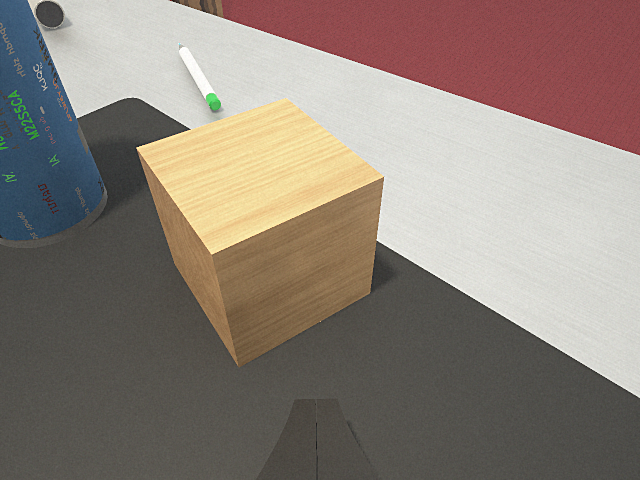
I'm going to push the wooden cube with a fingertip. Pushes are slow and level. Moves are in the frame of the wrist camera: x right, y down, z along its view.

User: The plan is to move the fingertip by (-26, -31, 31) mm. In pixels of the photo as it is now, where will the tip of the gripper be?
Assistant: (242, 296)

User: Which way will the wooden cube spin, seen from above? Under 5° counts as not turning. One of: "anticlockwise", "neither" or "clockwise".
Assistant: clockwise

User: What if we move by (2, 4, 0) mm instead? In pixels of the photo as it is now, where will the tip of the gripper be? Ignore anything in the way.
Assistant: (323, 433)

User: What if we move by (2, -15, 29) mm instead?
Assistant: (322, 343)

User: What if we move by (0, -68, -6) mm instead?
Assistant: (316, 178)

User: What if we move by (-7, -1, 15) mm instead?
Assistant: (295, 397)

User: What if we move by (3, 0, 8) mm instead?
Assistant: (327, 408)

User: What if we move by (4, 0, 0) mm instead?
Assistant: (329, 418)

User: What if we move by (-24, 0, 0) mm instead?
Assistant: (232, 418)
